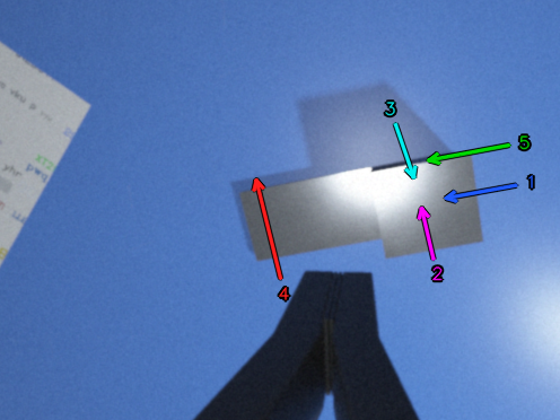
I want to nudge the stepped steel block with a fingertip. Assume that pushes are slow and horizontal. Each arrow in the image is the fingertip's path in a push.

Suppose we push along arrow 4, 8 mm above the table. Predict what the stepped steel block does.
It slides, and turns clockwise by about 30° (seen from above).
